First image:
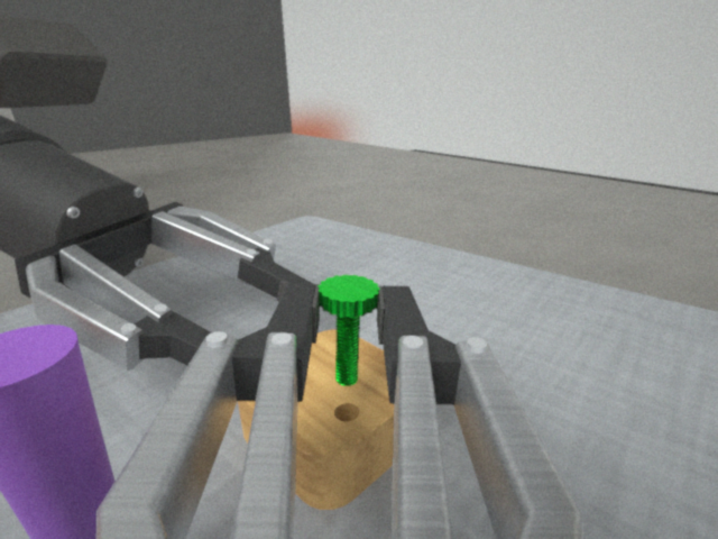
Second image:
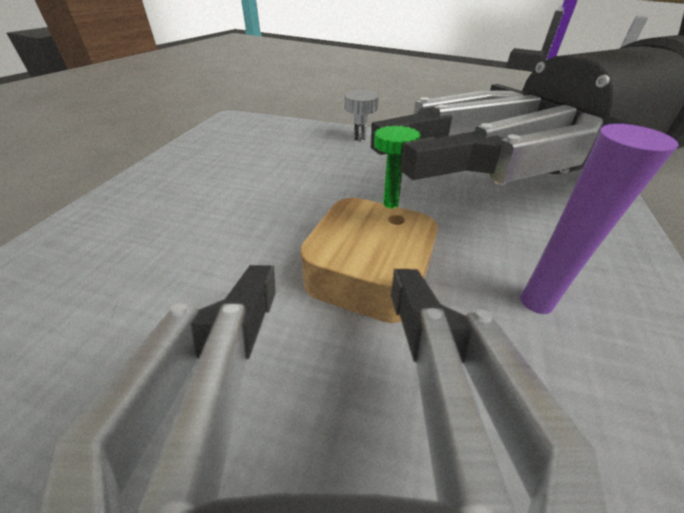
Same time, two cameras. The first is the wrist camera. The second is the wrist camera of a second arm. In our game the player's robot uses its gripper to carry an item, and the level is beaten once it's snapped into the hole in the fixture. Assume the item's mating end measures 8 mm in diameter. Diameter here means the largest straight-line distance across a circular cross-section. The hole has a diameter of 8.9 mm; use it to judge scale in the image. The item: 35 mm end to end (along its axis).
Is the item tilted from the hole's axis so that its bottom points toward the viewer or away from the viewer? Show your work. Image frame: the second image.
If it were straight, the item would be seen about 57° from end-on
It's seen about 59° from end-on
Its tail end leans 59 - 57 = 2° away from the viewer, so its bottom points toward the viewer
Final answer: Toward

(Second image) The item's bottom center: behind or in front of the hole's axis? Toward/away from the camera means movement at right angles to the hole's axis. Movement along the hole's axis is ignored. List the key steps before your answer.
The second image: bottom at (390,204), hole at (396,219)
The first image: bottom at (346,379), hole at (346,412)
Let g be the gap along the axis, d the offset away from the second image's camera, and s the offset to the right in the second image
s ≈ -3.8 mm
In the second image it looks 6.9 mm out along the axis: 0.81 g + 0.58 d + 0.01 s = 6.9
In the first image it looks 10.6 mm out along the axis: 0.74 g - 0.41 d - 0.54 s = 10.6
Solving: g = 10.2 mm, d = -2.4 mm
Final answer: In front

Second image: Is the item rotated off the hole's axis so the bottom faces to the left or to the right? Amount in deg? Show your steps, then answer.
Bottom at (390,204)
30 mm back along its center line: (396,145)
If it were straight, that would be at (398,146)
The difference has a component of 2.1 px to the left
At about 2.31 px/mm, that's 2.1 / 2.31 = 0.9 mm
Its tail end leans asin(0.9 / 30) = 2° that way, so its bottom points to the right
Final answer: Right, 2 degrees
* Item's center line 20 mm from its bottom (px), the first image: (347,329)
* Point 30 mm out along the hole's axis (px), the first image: (343,337)
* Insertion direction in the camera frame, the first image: [0.02, 0.91, 0.40]
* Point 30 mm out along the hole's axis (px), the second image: (404,166)
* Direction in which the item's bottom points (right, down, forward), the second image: [0.01, 0.77, 0.63]
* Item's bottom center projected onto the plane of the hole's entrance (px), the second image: (388,221)
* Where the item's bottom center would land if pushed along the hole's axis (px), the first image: (347,403)

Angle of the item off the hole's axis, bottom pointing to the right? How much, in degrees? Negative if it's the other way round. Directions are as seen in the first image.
-3
